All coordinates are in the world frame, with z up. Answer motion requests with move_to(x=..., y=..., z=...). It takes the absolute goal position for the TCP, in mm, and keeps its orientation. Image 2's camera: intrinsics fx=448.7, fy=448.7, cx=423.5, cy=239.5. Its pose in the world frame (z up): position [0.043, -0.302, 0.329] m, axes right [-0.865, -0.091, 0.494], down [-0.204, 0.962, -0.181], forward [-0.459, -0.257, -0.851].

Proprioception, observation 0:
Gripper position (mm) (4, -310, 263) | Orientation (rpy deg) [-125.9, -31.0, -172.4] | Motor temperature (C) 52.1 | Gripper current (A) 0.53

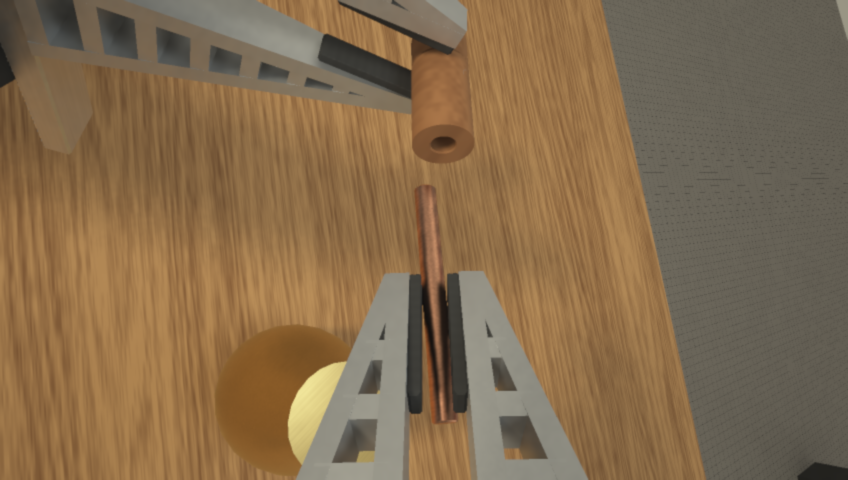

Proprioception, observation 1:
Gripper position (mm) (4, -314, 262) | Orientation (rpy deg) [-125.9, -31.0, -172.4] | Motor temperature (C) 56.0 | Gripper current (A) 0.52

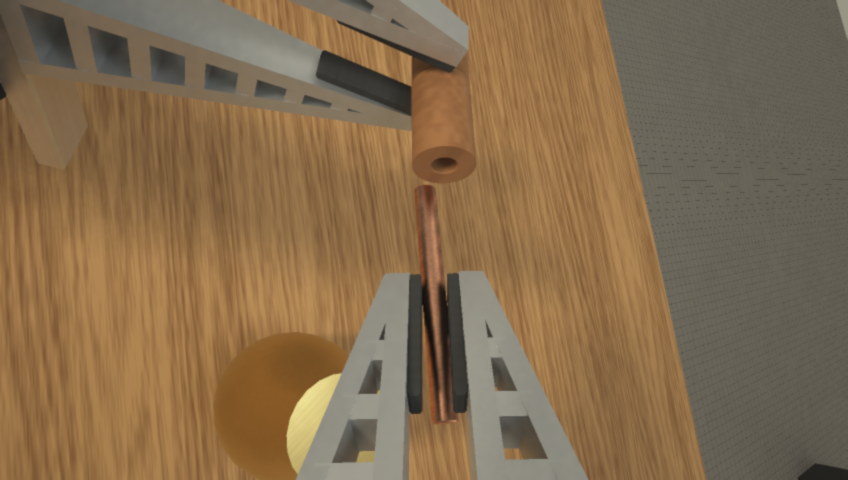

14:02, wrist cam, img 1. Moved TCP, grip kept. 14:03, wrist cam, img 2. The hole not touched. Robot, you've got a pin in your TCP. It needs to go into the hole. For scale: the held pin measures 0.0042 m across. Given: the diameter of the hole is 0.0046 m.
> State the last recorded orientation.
[-125.9, -31.0, -172.4]
